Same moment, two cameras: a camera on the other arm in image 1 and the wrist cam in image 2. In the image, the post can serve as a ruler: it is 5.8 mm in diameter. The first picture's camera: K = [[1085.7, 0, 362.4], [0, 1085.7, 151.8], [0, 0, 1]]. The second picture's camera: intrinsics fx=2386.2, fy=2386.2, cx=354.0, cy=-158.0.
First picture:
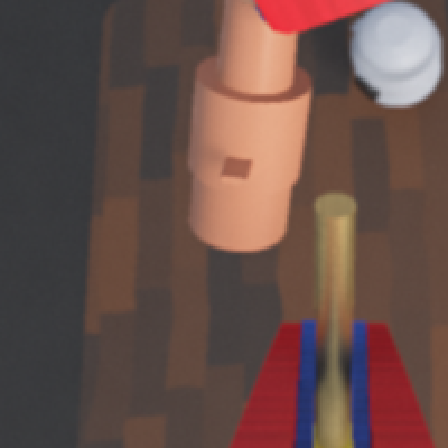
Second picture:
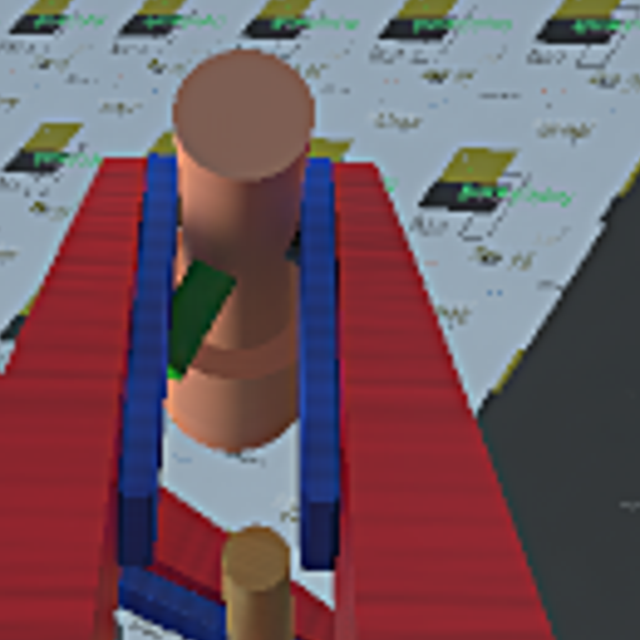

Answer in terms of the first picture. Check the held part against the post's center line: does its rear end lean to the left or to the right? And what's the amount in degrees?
8 deg right

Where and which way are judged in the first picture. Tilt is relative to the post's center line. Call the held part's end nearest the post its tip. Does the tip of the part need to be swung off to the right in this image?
Yes.

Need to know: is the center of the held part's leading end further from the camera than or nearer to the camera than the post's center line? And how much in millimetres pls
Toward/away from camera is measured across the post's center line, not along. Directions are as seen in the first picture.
7.0 mm nearer

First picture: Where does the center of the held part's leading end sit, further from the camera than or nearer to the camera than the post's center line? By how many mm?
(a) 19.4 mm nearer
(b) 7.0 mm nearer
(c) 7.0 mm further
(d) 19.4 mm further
b

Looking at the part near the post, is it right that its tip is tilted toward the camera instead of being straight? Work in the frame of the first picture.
Yes
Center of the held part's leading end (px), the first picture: (237, 225)
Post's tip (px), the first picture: (335, 205)
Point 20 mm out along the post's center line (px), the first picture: (336, 84)
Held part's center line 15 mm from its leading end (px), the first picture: (248, 127)
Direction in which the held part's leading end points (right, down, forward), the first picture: [-0.15, 0.87, 0.48]
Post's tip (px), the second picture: (256, 557)
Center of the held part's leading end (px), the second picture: (234, 380)
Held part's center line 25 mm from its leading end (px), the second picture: (238, 279)
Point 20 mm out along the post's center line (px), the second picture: (251, 452)
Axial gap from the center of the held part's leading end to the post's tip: 2.4 mm
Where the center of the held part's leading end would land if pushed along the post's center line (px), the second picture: (235, 393)
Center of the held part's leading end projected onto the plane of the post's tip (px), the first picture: (238, 239)

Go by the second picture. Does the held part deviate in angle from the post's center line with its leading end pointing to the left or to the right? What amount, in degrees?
2 deg left

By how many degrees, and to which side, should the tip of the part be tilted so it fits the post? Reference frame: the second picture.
2° to the right
